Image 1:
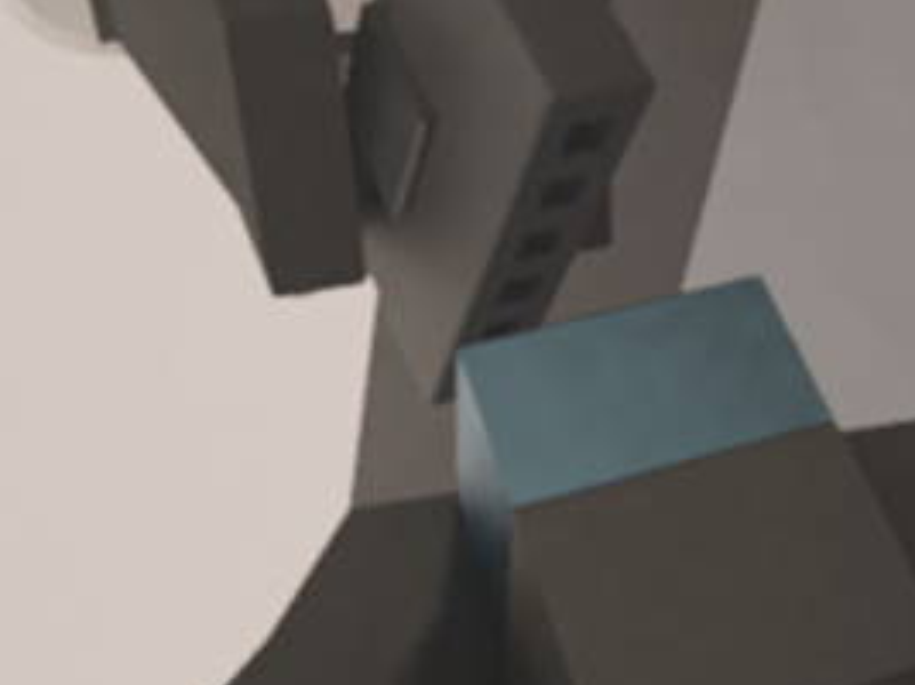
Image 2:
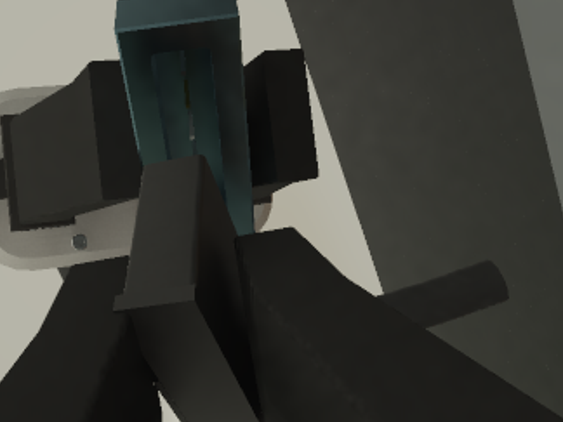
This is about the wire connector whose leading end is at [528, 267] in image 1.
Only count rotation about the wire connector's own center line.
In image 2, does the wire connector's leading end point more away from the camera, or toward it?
Away
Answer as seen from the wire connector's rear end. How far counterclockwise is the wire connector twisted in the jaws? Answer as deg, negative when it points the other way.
12
